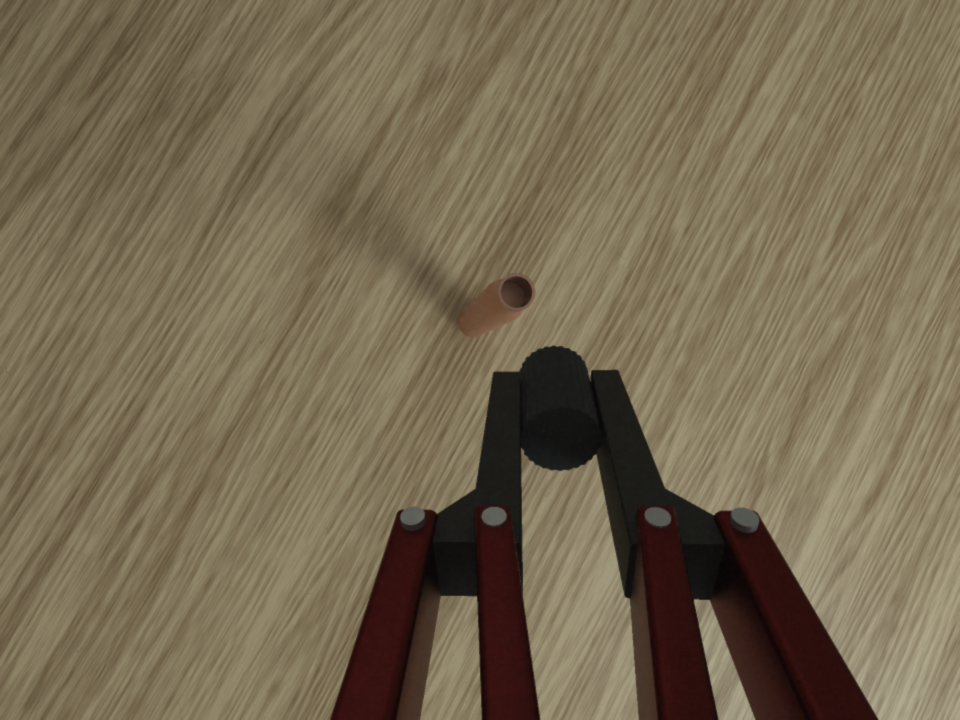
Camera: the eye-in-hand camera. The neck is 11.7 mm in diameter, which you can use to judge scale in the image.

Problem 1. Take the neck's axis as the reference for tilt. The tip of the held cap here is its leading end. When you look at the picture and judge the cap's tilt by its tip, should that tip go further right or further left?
The tip should go further left.

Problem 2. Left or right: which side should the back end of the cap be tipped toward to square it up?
Right

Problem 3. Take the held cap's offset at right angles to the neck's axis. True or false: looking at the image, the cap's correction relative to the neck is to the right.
False

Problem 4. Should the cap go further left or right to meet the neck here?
left

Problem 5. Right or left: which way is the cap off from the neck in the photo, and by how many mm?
Right, 8.8 mm

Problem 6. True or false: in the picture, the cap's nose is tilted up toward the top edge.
True

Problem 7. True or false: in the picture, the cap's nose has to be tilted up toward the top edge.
False

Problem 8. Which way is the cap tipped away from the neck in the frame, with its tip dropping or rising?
rising

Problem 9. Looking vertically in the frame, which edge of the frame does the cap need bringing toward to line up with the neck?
The top edge

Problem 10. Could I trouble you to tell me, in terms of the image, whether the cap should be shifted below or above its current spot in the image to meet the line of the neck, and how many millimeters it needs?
Above, 25.1 mm

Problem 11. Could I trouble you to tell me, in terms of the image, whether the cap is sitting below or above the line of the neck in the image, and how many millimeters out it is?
Below, 25.1 mm
